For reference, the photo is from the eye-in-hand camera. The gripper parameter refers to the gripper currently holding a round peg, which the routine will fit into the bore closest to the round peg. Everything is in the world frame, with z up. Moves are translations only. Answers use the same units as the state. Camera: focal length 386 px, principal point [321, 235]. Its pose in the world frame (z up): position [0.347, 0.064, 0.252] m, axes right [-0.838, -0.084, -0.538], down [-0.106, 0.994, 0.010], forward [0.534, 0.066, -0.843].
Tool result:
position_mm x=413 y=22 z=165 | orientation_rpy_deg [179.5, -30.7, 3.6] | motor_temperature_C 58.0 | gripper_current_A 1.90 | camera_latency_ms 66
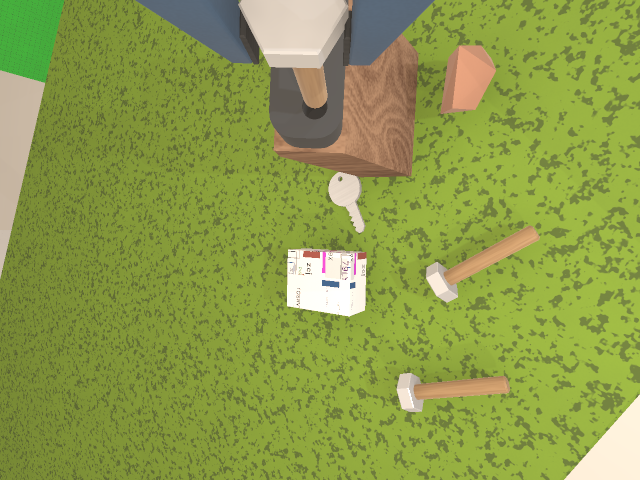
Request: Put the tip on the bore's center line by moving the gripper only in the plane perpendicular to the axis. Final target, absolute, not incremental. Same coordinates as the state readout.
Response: x=414 y=22 z=166
